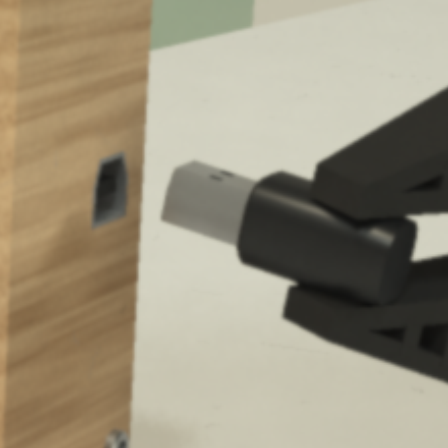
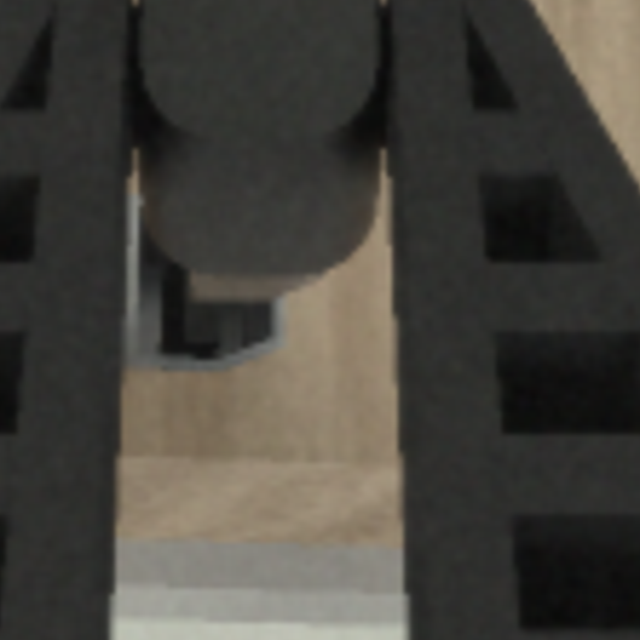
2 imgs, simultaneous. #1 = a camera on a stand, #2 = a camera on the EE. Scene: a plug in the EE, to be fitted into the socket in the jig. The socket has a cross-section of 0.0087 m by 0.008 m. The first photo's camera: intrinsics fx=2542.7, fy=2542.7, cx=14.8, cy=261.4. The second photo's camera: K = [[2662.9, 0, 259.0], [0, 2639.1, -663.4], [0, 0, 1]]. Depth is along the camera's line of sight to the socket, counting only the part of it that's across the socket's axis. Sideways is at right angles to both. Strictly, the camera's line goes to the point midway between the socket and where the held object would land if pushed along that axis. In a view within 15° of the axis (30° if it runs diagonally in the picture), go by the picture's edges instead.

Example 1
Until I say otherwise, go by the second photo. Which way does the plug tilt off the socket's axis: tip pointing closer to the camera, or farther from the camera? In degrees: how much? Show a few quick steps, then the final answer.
Tip at (259, 227)
30 mm back along its center line: (259, 38)
If it were straight, that would be at (362, 38)
The difference has a component of 48.1 px closer to the camera
At about 20.22 px/mm, that's 48.1 / 20.22 = 2.4 mm
Its tail end leans asin(2.4 / 30) = 5° that way, so its tip points farther from the camera
So: Farther, 5 degrees
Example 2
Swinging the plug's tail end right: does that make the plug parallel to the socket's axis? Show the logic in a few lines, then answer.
Tip at (259, 227)
30 mm back along its center line: (259, 38)
If it were straight, that would be at (362, 38)
The difference has a component of 90.4 px left
At about 21.71 px/mm, that's 90.4 / 21.71 = 4.2 mm
Its tail end leans asin(4.2 / 30) = 8° that way, so its tip points right
So: Yes
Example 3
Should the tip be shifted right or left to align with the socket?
Left
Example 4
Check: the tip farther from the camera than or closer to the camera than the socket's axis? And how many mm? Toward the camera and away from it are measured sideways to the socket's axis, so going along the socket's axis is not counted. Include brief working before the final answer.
The second photo: tip at (259, 227), socket at (205, 282)
The first photo: tip at (178, 189), socket at (110, 189)
Let g be the gap along the axis, d the offset away from the second photo's camera, and s the offset to the right in the second photo
s ≈ 1.2 mm
In the second photo it looks 4.0 mm out along the axis: 0.3 g + 0.95 d - 0.01 s = 4.0
In the first photo it looks 8.9 mm out along the axis: 0.9 g - 0.43 d + 0.1 s = 8.9
Solving: g = 10.2 mm, d = 1.0 mm
So: Farther, 1.0 mm
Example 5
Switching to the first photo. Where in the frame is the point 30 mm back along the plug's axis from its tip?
(384, 258)
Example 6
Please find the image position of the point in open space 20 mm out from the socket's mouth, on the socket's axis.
(245, 210)
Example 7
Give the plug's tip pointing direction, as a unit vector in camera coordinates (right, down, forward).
[-0.85, -0.31, 0.42]
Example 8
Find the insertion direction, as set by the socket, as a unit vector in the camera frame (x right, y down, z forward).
[-0.87, -0.16, 0.47]
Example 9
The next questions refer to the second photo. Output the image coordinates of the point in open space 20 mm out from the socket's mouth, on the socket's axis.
(259, 177)
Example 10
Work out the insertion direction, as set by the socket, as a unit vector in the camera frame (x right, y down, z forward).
[-0.16, 0.57, 0.81]
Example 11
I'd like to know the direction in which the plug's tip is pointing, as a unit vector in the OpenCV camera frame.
[0.00, 0.57, 0.82]
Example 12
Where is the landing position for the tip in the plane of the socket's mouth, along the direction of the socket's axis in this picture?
(231, 278)
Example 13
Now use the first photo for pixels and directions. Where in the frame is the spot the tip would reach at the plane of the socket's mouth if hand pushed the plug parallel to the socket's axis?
(109, 178)
